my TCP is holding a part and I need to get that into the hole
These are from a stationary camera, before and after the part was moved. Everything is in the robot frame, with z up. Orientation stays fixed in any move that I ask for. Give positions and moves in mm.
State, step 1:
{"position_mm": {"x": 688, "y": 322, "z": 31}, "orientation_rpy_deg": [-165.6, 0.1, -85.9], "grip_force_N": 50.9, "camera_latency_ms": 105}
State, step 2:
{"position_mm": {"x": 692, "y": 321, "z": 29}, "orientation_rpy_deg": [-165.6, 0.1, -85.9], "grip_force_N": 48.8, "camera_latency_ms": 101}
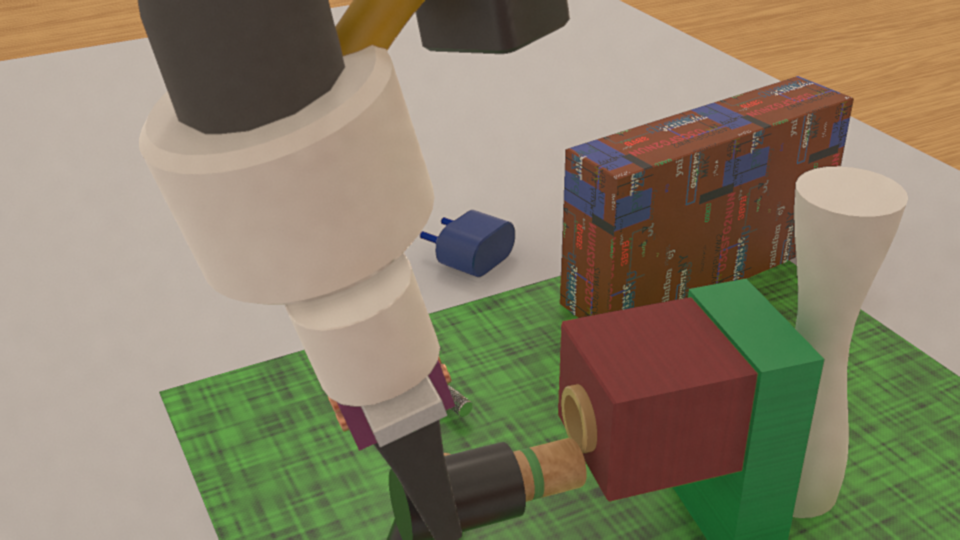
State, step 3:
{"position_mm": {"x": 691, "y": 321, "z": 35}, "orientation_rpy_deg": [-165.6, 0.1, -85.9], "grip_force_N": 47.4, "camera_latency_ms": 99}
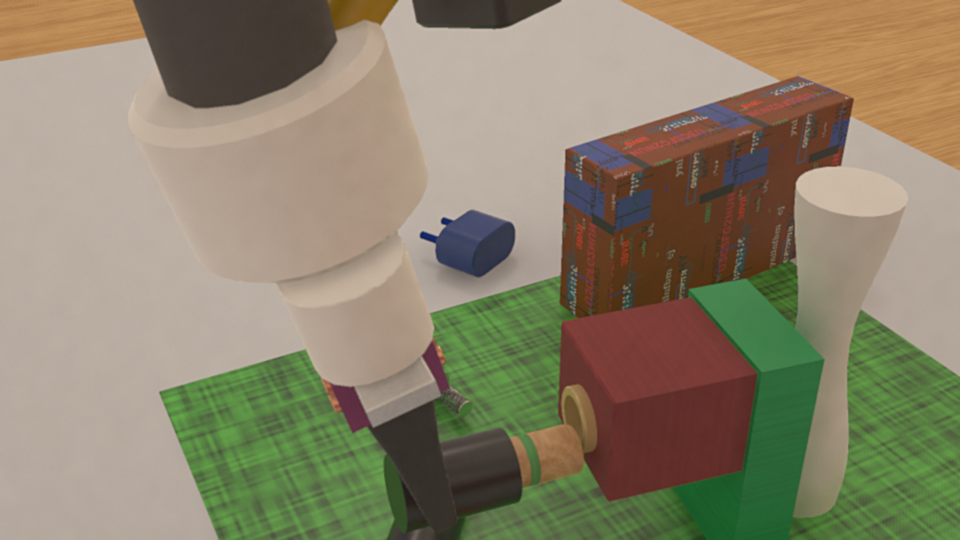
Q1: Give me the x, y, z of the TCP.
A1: {"x": 691, "y": 321, "z": 35}
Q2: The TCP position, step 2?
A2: {"x": 692, "y": 321, "z": 29}
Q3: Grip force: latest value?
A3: 47.4 N
